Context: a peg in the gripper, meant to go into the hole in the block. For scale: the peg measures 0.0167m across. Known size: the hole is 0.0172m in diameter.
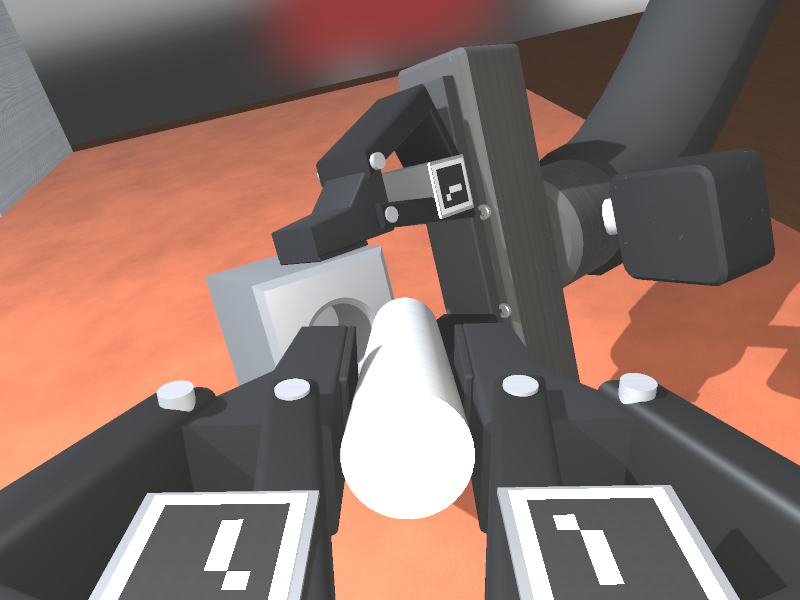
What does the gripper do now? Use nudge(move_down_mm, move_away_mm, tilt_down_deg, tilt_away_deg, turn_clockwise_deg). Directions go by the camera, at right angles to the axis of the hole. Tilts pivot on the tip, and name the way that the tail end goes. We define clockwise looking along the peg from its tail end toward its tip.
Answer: nudge(6.1, -13.4, -12, 27, 0)
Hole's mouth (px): (344, 337)
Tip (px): (405, 329)
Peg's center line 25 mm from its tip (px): (405, 351)
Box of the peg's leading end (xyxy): [373, 297, 437, 361]
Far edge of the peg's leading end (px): (435, 341)
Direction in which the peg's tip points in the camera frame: [0.01, -0.14, 0.99]
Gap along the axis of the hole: 5 mm
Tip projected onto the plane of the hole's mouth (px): (395, 327)
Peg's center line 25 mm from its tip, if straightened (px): (460, 343)
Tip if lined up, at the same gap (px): (353, 340)
